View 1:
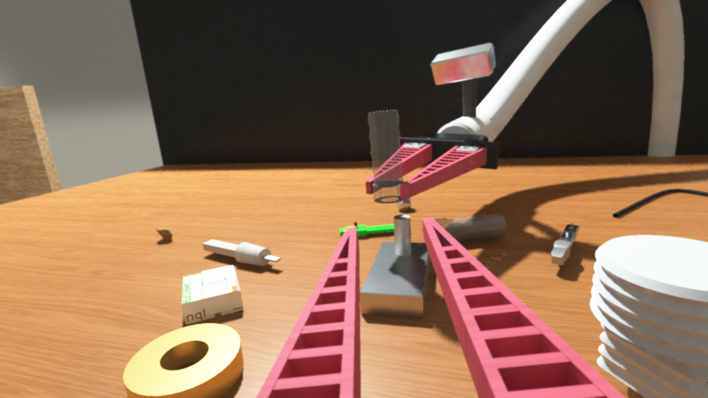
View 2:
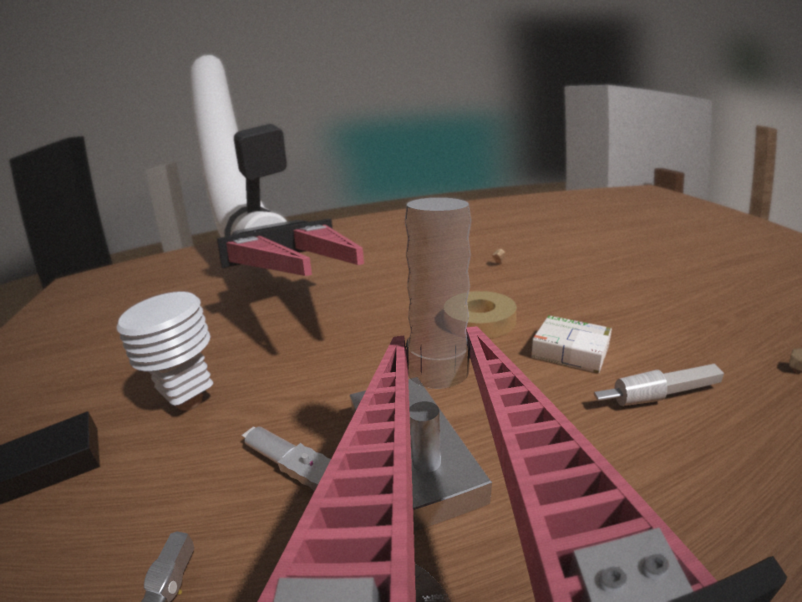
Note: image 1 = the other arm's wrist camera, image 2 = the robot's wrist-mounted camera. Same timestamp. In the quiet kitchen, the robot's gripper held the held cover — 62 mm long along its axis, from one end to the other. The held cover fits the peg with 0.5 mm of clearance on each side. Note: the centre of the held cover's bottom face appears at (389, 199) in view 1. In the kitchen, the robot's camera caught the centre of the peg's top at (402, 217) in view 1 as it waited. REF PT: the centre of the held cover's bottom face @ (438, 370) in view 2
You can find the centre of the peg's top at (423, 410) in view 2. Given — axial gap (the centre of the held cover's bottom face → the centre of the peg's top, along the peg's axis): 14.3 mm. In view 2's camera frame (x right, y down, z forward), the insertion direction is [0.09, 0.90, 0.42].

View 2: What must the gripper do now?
Swing the held cover's back end 3 deg to the left, pivoting on its lower end. Shift the held cover 6.2 mm to the left and 5.7 mm toward the viewer. Then push it straight on.
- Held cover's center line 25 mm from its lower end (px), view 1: (387, 165)
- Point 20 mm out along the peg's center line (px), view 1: (401, 190)
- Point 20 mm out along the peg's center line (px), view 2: (420, 367)
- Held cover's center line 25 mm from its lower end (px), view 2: (438, 310)
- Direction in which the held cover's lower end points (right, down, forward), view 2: [0.04, 0.90, 0.43]
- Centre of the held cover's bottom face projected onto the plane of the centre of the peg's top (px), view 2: (439, 400)
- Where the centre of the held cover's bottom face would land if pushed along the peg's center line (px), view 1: (390, 218)
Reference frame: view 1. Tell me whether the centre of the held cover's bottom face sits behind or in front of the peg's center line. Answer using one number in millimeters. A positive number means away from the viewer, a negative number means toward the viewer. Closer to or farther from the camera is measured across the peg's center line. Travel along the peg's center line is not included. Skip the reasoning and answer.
-2.0
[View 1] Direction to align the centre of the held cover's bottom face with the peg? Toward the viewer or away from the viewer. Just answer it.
Away
